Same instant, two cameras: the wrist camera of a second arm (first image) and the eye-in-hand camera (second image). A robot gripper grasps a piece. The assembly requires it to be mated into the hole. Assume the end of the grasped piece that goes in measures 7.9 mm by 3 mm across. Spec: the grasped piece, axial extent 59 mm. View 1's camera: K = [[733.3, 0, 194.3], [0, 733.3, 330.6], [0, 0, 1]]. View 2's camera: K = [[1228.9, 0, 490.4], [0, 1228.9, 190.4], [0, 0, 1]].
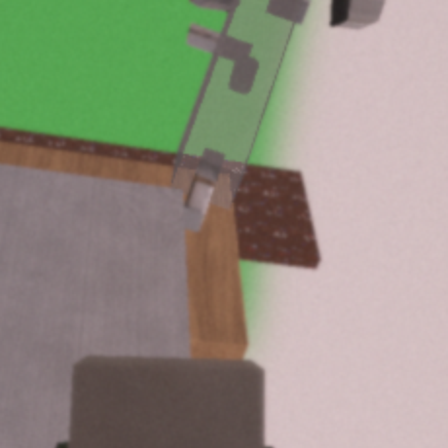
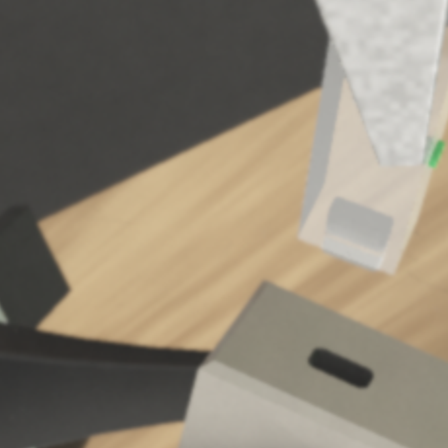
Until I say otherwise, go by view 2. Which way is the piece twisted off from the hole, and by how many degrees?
Counterclockwise, 3°
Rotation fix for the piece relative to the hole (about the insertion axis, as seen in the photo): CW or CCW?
CW
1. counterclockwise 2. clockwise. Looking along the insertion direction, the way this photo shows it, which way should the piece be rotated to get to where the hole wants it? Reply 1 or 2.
2
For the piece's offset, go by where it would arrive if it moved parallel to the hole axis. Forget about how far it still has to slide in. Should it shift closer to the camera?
No
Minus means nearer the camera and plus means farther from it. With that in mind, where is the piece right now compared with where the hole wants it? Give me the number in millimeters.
-1.3 mm
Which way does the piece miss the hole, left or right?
left
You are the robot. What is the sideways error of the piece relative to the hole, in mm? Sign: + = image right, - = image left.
-3.6 mm
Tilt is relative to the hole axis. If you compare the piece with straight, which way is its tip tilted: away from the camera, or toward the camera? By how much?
Away from the camera, 17 degrees
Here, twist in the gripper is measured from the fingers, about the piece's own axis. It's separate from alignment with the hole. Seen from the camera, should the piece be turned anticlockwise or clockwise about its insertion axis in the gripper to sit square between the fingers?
Anticlockwise
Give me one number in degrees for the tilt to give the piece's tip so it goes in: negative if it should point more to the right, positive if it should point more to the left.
+3°
